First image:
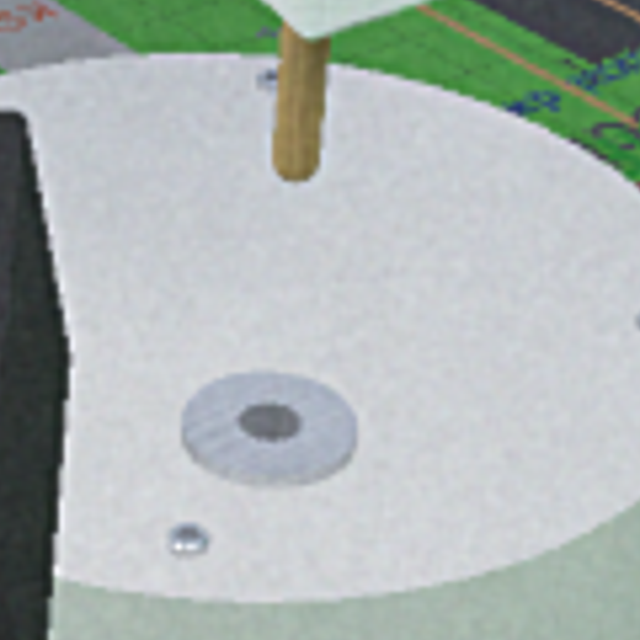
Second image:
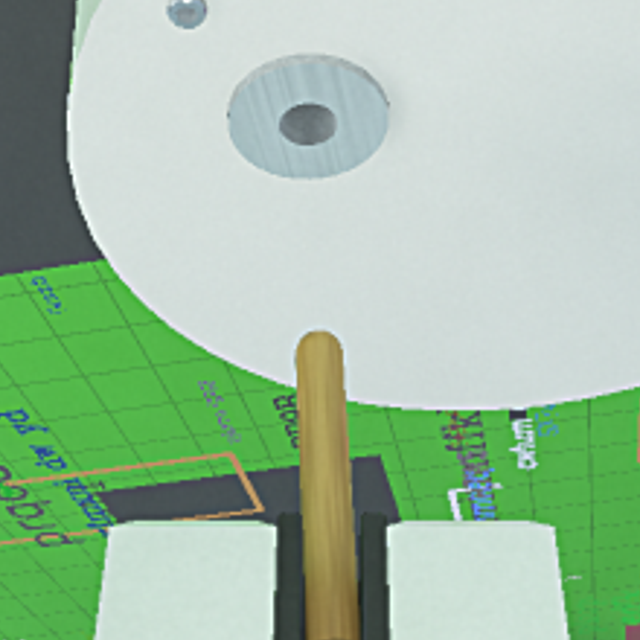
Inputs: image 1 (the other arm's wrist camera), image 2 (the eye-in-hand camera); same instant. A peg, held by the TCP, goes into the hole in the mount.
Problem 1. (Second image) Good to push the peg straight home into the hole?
Yes. It's lined up and straight, so slide it straight in.
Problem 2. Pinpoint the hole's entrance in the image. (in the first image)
(270, 422)
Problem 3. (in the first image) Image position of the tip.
(294, 179)
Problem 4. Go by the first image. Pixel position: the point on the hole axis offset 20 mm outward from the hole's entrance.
(283, 251)
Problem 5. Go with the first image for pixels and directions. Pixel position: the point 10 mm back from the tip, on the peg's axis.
(301, 88)
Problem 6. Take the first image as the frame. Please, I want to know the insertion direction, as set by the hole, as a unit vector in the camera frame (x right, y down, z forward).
[-0.08, 0.91, 0.40]
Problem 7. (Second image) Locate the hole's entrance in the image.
(308, 124)
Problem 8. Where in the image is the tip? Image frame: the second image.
(318, 334)
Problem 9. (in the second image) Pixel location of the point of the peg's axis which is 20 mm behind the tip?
(327, 514)
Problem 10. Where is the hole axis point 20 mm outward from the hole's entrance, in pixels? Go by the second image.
(315, 267)
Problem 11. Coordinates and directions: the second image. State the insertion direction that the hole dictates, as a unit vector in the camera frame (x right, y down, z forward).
[-0.04, -0.85, 0.52]
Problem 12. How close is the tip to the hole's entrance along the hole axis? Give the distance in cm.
2.79 cm
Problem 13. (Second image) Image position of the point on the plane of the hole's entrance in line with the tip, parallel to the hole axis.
(308, 129)
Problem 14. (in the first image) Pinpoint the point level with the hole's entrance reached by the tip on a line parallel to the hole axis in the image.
(275, 420)
